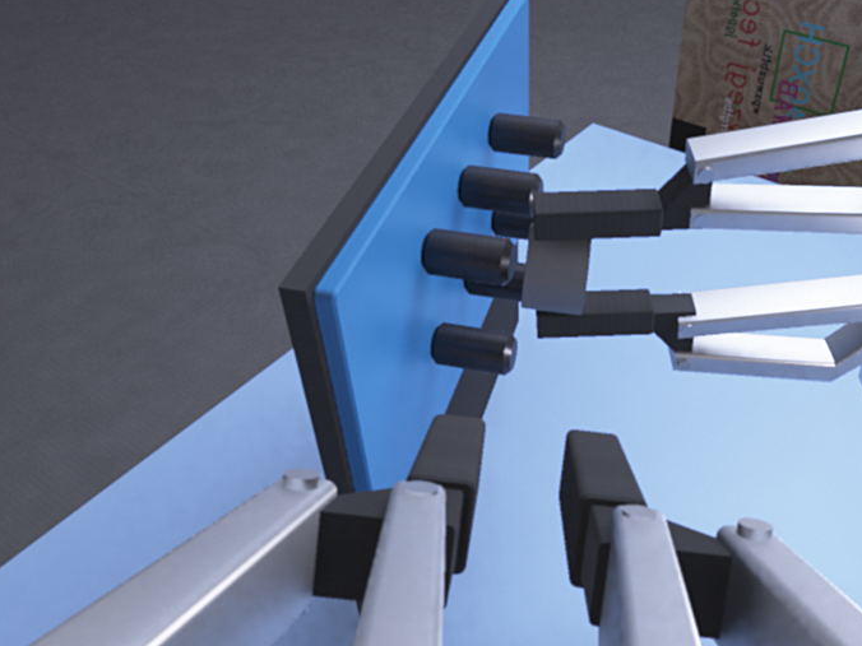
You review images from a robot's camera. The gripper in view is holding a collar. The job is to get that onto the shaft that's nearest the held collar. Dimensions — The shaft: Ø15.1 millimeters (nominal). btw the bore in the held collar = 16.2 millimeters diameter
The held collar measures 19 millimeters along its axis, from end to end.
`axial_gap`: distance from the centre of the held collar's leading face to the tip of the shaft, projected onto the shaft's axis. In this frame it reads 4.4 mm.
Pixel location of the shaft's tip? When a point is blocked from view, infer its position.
(512, 262)
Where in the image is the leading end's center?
(525, 265)
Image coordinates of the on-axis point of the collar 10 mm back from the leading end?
(557, 269)
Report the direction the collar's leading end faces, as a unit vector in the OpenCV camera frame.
[-0.99, -0.12, -0.01]
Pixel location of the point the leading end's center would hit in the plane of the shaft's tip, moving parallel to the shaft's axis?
(512, 263)
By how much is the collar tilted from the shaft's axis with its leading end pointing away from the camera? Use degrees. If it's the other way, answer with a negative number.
-10
